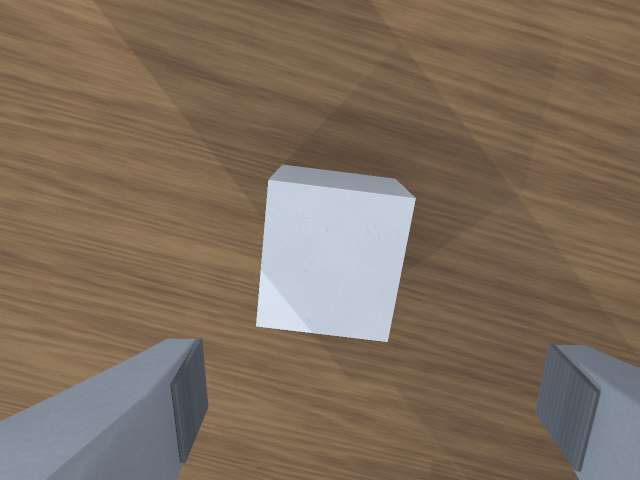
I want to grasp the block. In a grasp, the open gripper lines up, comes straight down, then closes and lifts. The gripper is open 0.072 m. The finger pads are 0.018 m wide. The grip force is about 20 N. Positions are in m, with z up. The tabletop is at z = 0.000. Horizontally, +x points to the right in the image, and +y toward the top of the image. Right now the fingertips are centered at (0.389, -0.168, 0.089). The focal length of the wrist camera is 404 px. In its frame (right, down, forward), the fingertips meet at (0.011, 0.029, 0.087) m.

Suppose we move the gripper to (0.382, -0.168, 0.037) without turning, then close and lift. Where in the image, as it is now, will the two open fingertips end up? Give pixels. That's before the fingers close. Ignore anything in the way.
(230, 280) and (442, 283)

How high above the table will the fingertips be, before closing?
0.037 m

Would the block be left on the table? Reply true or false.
false

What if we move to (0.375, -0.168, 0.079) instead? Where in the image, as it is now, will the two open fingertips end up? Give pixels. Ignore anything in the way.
(164, 345) and (462, 350)

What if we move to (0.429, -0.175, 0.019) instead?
(365, 279) and (553, 281)

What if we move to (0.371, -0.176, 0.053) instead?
(183, 321) and (417, 325)

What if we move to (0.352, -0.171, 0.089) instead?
(44, 383) and (370, 389)

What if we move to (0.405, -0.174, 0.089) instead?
(279, 397) and (610, 403)

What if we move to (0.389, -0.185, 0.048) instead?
(246, 340) and (469, 343)

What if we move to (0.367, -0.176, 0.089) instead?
(110, 402) and (433, 408)
